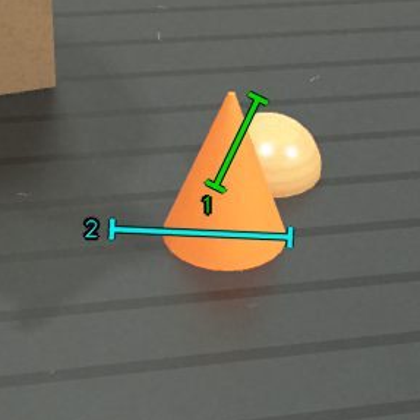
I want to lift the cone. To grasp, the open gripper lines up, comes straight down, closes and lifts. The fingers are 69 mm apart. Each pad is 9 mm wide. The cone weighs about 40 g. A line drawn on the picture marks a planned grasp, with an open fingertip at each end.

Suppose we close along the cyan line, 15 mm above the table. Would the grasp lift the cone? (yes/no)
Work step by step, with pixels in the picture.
Open fingertips: [112, 229] and [290, 237]
Way in: clear.
The fingers overlap it by 8 mm from their tips.
They only catch its edge, so the first finger pushes it aside.
Answer: no
